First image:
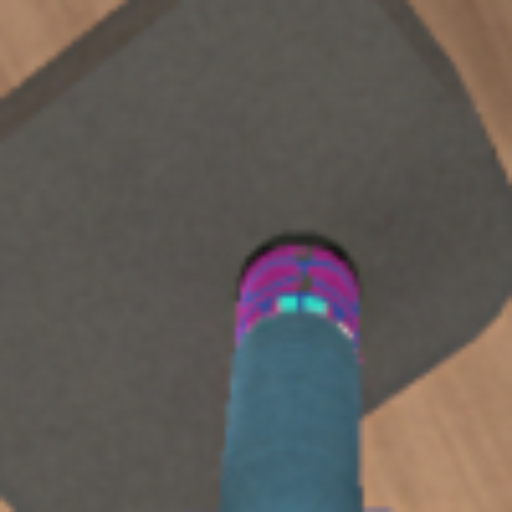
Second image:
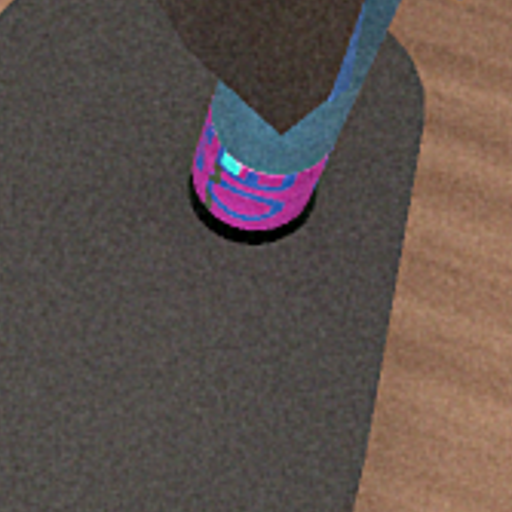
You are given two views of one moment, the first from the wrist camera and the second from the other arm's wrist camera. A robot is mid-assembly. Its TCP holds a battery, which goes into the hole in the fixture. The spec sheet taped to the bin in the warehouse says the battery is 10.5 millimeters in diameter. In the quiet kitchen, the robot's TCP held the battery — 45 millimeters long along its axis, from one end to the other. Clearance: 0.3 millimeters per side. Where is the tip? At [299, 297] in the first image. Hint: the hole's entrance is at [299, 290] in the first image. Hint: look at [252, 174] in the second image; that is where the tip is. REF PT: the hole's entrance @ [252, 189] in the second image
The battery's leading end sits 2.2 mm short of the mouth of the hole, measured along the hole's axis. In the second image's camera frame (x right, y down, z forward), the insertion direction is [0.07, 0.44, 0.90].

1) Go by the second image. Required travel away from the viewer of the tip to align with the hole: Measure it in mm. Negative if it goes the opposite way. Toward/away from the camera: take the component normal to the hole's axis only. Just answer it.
-0.1

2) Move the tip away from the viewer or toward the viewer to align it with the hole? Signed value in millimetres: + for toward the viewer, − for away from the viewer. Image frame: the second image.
0.1

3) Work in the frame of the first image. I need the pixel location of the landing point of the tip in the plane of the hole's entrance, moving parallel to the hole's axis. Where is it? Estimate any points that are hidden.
[299, 289]

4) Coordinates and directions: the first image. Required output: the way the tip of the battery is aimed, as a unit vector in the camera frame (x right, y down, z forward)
[0.02, -0.50, 0.87]

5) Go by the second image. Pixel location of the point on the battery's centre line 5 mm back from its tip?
[262, 150]

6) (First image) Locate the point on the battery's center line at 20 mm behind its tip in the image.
[294, 415]

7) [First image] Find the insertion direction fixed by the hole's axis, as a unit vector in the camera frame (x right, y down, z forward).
[-0.01, -0.34, 0.94]

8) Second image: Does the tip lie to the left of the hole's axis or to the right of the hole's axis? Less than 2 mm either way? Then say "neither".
neither

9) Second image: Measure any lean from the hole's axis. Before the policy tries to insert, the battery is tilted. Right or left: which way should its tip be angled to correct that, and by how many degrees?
Right, 6.6 degrees

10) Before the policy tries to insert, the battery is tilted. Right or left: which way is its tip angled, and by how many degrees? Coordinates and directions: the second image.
Left, 6.6 degrees

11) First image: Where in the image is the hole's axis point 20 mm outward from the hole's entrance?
[299, 367]

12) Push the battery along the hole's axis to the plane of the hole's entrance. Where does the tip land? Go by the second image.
[251, 188]

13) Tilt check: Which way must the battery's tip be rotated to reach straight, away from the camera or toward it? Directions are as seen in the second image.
The tip must be rotated 7.7° toward the camera.

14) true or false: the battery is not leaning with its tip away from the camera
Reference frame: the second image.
false

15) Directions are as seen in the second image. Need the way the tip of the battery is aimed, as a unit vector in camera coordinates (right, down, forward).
[-0.03, 0.30, 0.95]

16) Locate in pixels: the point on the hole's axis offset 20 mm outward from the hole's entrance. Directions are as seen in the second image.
[265, 56]

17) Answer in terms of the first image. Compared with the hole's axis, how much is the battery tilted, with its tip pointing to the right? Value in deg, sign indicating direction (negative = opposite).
1.2

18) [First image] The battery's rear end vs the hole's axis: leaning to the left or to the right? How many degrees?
1.2 degrees left
